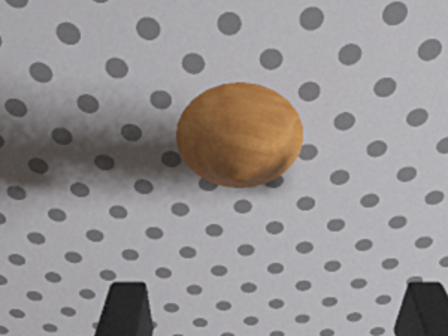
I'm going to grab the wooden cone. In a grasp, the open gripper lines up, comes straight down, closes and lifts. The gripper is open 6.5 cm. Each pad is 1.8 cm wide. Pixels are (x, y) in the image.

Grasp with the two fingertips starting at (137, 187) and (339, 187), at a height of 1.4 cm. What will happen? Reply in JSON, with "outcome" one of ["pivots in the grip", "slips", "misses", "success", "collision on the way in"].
{"outcome": "slips"}
